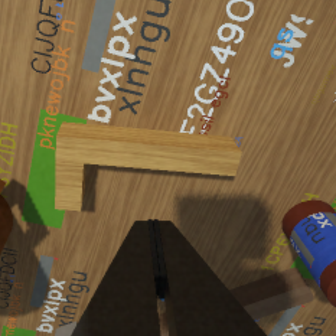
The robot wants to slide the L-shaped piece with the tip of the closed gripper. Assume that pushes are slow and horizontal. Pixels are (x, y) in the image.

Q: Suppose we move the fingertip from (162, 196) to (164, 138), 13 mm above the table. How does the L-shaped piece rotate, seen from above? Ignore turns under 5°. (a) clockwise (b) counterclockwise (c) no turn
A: b
